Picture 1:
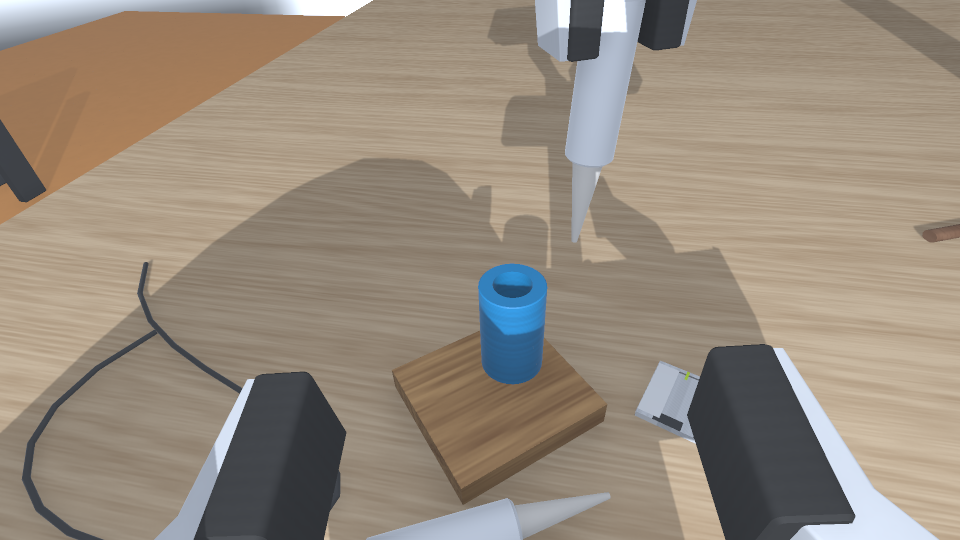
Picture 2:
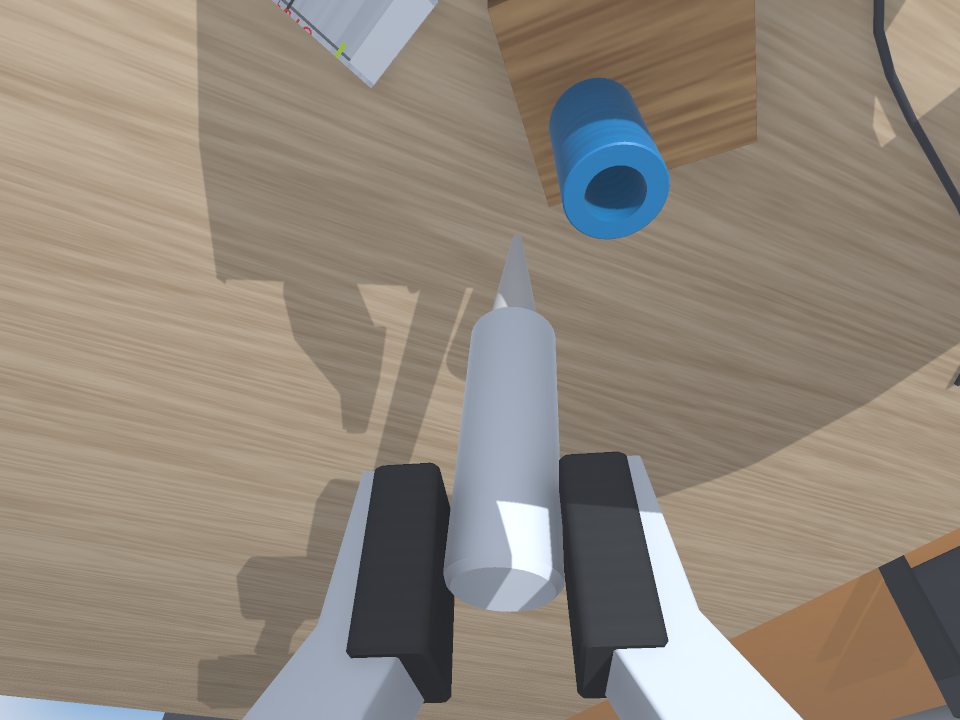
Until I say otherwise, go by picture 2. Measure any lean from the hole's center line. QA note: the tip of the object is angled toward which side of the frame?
Right

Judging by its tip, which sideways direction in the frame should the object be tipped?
Left

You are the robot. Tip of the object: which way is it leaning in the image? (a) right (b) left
a

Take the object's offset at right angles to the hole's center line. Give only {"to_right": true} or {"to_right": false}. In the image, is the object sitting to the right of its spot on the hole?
{"to_right": false}

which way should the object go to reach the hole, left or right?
right
